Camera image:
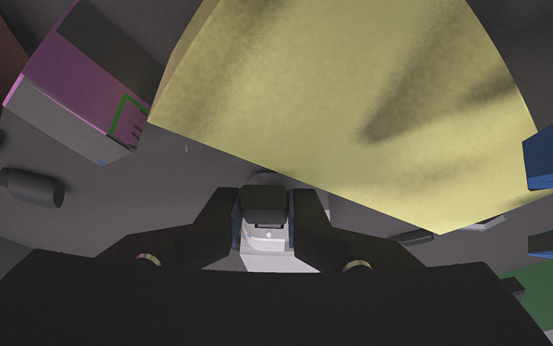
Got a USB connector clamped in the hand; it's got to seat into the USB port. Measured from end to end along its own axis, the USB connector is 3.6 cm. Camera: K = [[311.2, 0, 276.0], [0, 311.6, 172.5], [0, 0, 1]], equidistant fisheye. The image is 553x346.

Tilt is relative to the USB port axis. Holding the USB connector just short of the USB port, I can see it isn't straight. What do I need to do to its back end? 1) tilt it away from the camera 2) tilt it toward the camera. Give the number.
1
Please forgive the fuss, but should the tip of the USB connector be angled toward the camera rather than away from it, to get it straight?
Yes
